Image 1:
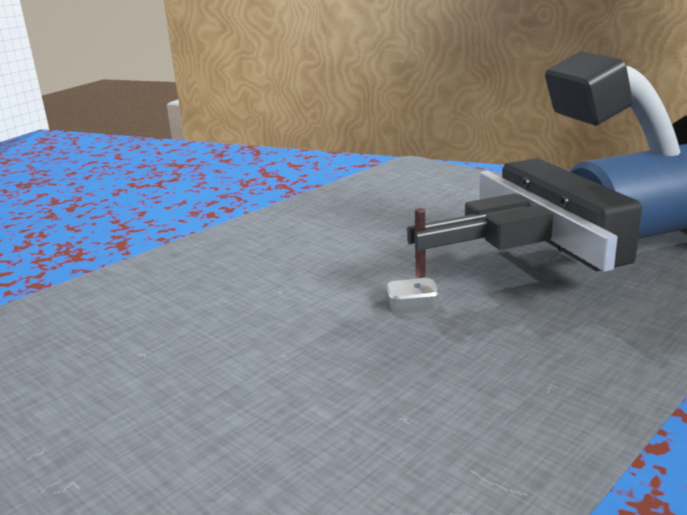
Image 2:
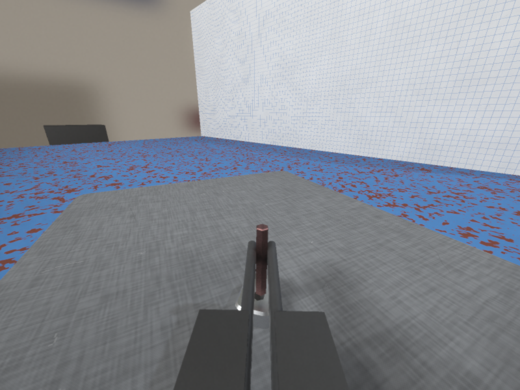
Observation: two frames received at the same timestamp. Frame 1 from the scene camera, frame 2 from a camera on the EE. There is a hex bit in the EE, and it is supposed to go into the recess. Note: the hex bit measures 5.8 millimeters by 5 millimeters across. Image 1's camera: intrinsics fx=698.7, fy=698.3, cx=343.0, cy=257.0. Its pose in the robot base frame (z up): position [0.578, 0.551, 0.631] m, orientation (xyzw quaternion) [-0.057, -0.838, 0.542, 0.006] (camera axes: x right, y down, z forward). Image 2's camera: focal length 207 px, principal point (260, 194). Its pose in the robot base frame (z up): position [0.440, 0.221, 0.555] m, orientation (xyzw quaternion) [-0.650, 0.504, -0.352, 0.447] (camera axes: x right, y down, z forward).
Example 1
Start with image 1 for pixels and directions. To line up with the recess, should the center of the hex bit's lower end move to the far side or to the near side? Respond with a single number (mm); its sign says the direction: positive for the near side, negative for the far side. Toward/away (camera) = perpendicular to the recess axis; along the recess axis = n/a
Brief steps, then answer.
Image 1: tip at (420, 276), recess at (418, 285)
Image 2: tip at (260, 291), recess at (258, 295)
Let g be the gap along the axis, d the offset away from image 1's camera, and s the offset to the right in image 1
s ≈ 1.3 mm
In image 1 it looks 4.8 mm out along the axis: 0.89 g + 0.45 d = 4.8
In image 2 it looks 1.0 mm across the axis (right is positive): 0.9 d - 0.43 s = 1.0
Solving: g = 4.5 mm, d = 1.7 mm
Final answer: 1.7
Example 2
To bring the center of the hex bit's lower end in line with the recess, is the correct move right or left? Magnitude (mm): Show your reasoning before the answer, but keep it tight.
Tip at (420, 276), recess at (418, 285)
Gap along the axis ≈ 4.5 mm
Pushed straight in, it lands at (420, 284)
Its miss has a component of 2.6 px right
Scale that way ≈ 1.99 px/mm
Offset = 2.6 / 1.99 = 1.3 mm
Final answer: 1.3 mm left
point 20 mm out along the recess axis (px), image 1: (417, 249)
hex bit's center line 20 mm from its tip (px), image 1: (420, 239)
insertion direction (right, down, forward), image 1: [0.05, 0.91, 0.41]
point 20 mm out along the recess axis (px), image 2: (259, 262)
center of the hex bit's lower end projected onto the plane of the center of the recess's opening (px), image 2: (260, 298)
